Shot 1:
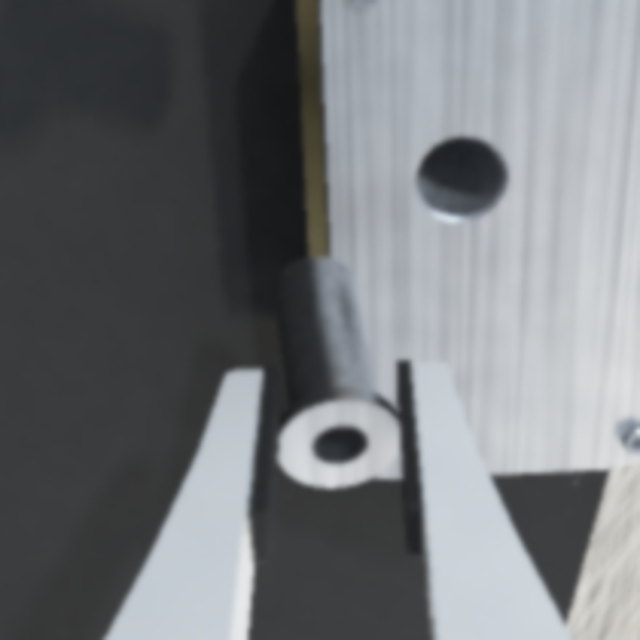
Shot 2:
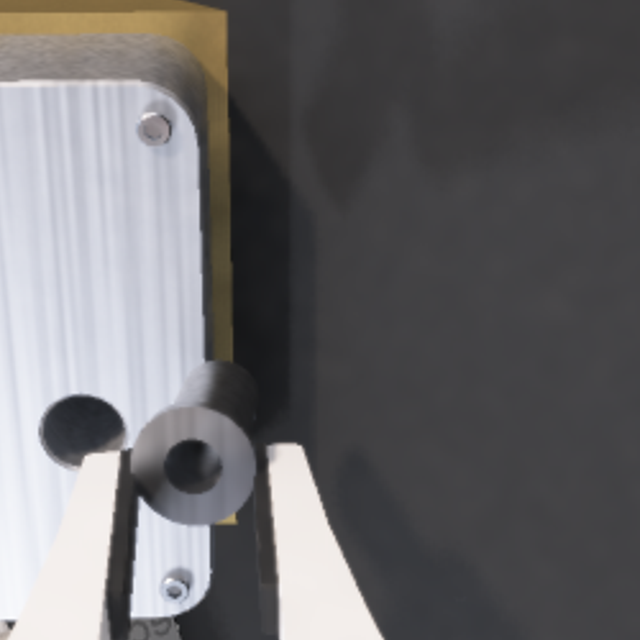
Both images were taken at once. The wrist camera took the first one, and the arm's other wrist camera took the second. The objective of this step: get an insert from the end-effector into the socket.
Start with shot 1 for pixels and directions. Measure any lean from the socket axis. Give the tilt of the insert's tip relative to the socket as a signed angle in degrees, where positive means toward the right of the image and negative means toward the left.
-5°

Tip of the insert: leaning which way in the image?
Left

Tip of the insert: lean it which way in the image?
Right

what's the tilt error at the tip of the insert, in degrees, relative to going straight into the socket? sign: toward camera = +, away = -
+11°

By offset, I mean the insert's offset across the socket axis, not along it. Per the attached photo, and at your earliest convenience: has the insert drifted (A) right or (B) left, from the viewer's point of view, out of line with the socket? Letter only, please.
B

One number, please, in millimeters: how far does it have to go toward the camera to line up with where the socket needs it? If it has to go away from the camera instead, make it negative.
+7.6 mm
